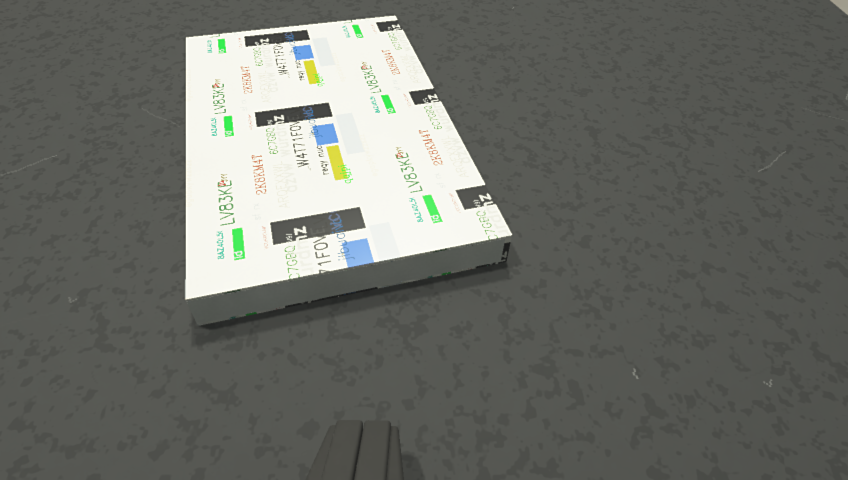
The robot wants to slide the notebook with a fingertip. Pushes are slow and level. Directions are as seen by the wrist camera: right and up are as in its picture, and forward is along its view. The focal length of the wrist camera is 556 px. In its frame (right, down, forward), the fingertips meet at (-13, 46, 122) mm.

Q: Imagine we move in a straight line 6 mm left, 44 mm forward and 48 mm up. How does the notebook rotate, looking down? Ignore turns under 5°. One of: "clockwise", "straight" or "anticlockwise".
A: straight
